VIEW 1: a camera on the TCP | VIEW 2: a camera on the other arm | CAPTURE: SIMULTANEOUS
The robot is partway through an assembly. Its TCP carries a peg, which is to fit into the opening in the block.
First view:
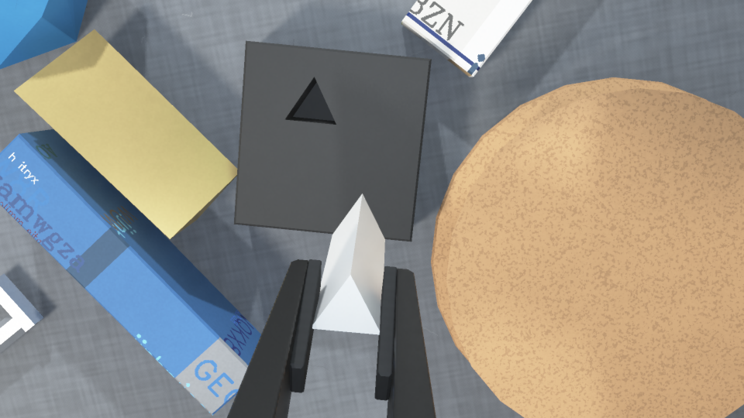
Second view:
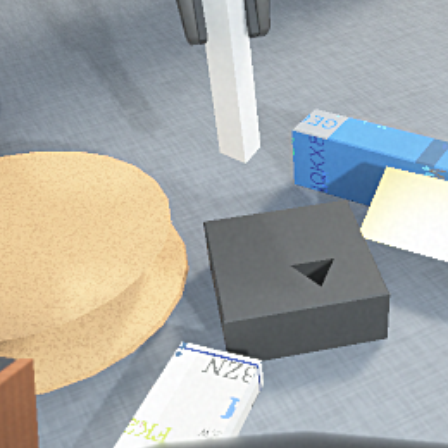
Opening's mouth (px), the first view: (311, 107)
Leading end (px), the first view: (359, 222)
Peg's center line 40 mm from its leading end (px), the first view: (350, 294)
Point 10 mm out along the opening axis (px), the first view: (307, 108)
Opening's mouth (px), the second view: (315, 270)
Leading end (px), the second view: (242, 154)
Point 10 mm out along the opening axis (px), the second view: (314, 244)
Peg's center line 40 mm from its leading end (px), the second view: (225, 18)
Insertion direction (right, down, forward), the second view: [0.03, 0.74, 0.67]
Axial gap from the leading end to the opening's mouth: 29.6 mm
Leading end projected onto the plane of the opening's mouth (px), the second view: (249, 231)
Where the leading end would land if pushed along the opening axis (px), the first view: (363, 202)

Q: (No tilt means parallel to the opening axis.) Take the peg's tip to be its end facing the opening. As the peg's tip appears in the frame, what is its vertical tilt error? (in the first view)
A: Tip tilted up

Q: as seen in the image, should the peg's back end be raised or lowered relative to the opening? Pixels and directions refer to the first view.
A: it should be raised.

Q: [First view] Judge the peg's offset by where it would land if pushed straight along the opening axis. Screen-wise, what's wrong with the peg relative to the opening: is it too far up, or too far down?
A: It's too far down on the screen.

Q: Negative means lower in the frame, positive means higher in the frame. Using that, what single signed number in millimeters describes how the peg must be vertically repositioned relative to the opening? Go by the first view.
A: +26.3 mm
